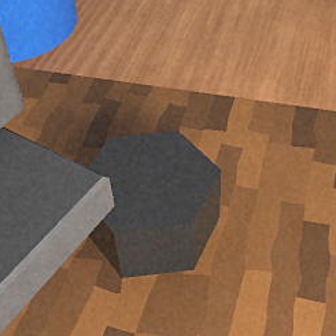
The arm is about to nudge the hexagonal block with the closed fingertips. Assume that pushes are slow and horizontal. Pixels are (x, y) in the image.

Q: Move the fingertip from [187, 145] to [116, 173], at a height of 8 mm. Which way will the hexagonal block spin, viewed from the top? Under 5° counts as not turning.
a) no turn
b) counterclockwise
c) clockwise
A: b
